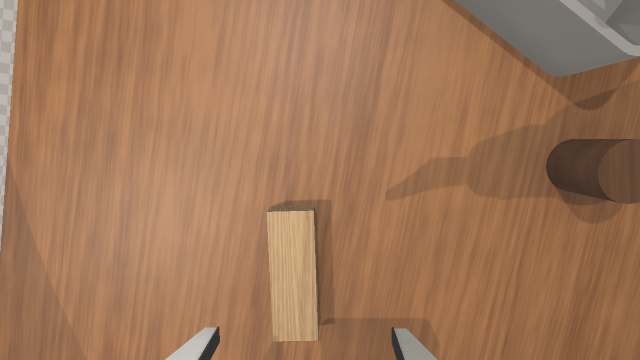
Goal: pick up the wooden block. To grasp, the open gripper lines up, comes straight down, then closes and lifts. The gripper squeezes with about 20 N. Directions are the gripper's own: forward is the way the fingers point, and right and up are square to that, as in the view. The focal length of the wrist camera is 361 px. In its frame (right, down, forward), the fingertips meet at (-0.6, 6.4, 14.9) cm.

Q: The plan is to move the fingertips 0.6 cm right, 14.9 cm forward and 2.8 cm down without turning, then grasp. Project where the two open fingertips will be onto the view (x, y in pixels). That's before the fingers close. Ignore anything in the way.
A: (281, 269) and (366, 269)

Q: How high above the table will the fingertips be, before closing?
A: 0.9 cm

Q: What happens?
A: A finger hits the wooden block on the way in.
